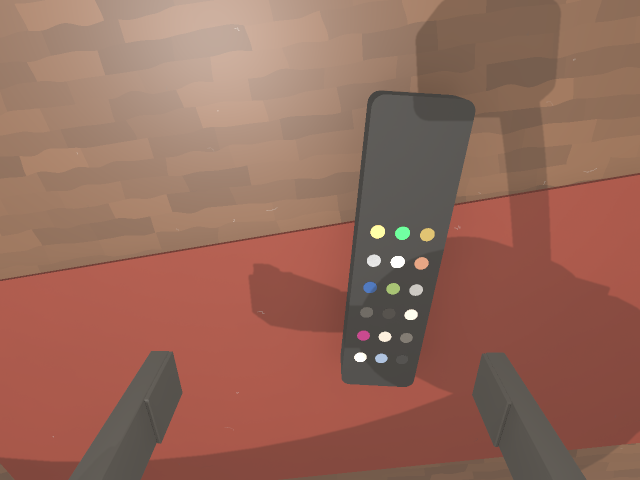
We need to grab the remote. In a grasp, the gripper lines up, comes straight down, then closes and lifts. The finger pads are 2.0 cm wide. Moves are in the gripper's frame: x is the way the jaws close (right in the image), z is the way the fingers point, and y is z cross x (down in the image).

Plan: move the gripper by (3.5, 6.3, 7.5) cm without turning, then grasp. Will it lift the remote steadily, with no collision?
Yes

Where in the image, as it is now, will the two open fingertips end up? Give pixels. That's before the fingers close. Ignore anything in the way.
(295, 356) and (472, 357)

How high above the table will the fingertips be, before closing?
0.7 cm

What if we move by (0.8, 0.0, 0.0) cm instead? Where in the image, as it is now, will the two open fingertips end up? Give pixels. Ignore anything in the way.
(201, 372) and (499, 374)

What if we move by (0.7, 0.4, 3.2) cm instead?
(220, 324) and (465, 325)

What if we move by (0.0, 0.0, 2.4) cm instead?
(198, 329) and (456, 330)

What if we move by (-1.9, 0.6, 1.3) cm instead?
(146, 357) and (414, 359)

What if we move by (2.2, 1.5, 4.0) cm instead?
(259, 331) and (487, 332)

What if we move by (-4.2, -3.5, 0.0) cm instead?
(32, 293) and (364, 293)
